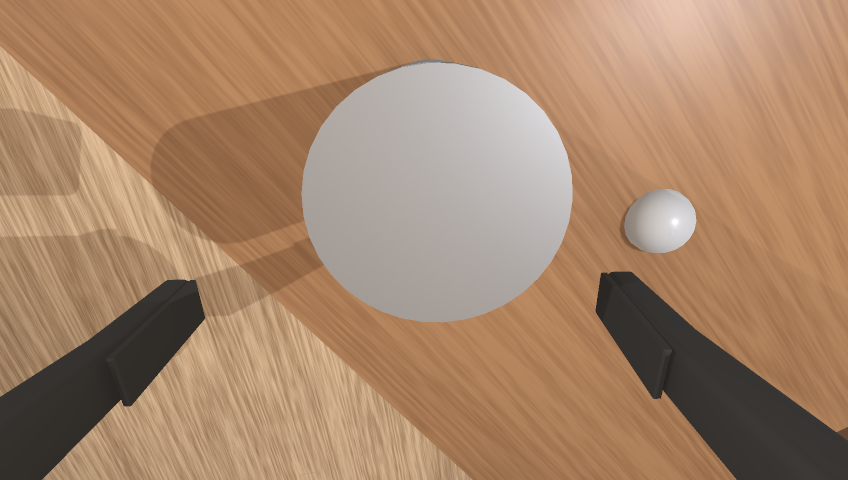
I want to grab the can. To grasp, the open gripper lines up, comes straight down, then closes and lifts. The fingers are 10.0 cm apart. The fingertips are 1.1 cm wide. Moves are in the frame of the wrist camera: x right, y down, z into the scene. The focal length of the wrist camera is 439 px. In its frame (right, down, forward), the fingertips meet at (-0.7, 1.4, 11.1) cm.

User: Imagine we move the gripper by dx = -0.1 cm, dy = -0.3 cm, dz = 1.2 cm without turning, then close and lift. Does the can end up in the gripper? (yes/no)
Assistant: no

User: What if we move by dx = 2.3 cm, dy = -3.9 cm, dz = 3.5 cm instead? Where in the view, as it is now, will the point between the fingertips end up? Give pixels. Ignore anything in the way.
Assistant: (473, 164)

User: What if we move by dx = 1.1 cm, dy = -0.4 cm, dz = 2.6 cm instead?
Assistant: (438, 273)
